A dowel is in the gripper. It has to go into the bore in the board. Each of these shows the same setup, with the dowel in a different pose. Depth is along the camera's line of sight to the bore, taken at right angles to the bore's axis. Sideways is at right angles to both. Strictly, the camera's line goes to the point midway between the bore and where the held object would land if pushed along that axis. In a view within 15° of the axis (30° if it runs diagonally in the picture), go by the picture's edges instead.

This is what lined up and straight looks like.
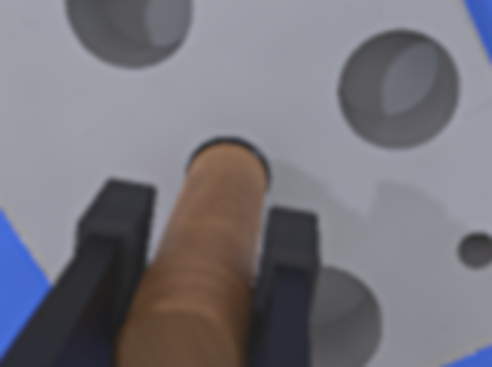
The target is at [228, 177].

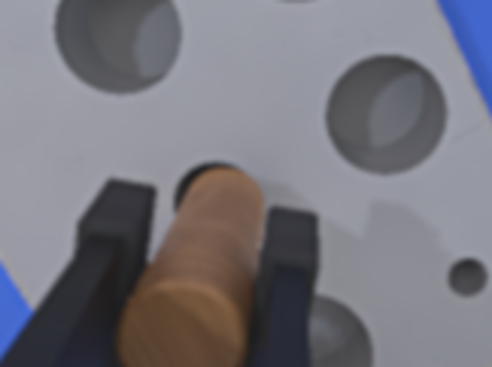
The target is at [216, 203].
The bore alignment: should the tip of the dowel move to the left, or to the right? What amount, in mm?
Left, 1.7 mm

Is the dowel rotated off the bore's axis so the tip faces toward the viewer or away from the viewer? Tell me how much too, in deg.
Away, 1°

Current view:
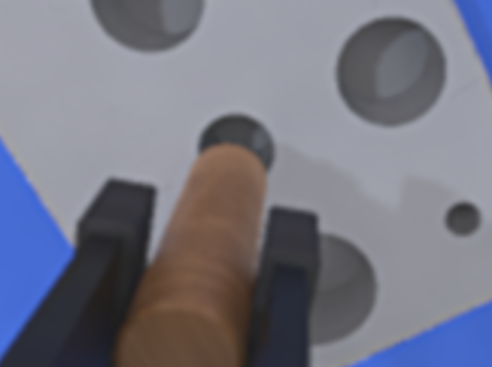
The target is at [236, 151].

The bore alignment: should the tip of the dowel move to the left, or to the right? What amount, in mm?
0.0 mm

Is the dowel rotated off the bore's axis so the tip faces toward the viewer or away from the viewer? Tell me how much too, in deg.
0°

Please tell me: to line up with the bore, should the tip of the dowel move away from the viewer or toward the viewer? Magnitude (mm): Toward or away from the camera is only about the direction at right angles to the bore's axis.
Toward, 0.2 mm

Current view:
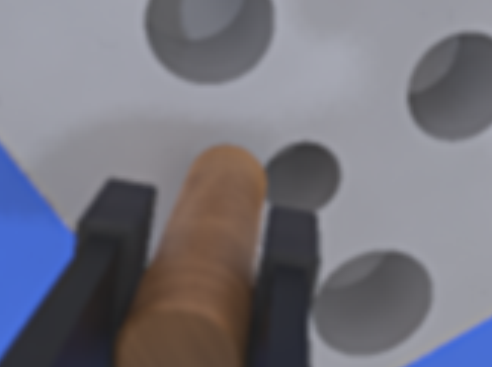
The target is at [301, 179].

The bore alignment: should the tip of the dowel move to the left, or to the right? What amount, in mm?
Right, 12.2 mm

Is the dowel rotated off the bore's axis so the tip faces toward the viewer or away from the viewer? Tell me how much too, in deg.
Away, 13°

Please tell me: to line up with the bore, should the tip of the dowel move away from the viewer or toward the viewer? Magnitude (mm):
Away, 7.3 mm

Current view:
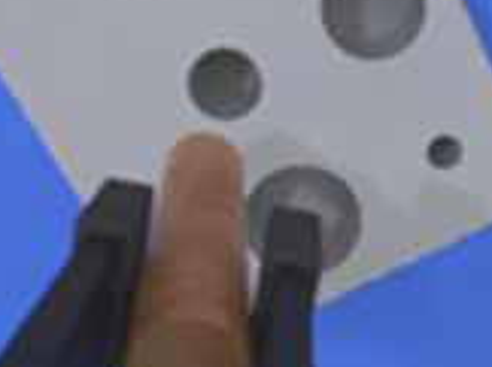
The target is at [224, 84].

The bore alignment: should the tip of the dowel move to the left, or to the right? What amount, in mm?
Right, 1.4 mm

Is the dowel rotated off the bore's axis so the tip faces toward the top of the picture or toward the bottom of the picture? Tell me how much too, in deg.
Up, 3°

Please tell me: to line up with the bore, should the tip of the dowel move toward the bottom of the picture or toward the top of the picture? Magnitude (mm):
Up, 9.1 mm

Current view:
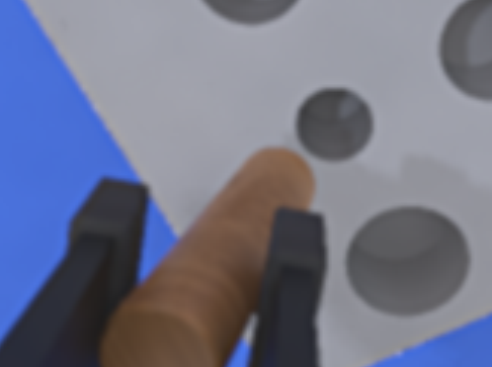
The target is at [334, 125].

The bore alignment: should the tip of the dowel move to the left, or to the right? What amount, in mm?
Right, 10.2 mm

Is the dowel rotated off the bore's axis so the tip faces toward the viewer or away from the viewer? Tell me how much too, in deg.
Away, 4°

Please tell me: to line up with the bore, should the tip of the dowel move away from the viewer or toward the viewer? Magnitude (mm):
Toward, 4.8 mm

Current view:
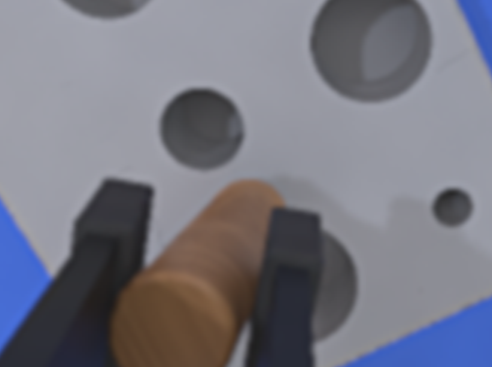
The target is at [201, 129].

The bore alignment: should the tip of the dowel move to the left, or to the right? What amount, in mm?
Left, 13.9 mm

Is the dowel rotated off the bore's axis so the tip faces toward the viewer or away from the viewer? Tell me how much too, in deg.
Away, 4°

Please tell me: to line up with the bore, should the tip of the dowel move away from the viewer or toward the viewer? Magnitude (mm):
Toward, 9.8 mm

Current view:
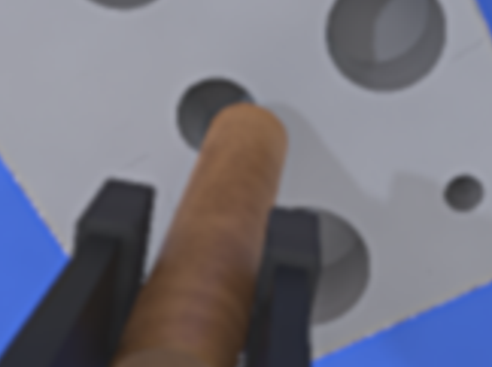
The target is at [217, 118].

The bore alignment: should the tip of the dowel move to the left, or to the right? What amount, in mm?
Left, 6.4 mm

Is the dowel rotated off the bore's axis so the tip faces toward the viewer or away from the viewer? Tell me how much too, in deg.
Toward, 10°
